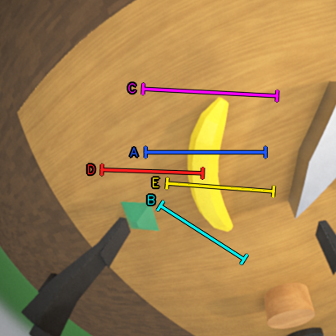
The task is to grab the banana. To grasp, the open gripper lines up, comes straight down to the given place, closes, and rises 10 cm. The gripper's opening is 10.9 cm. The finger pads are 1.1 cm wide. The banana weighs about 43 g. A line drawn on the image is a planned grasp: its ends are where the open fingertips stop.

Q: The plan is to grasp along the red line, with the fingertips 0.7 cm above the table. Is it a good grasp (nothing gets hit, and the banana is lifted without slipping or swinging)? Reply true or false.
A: false
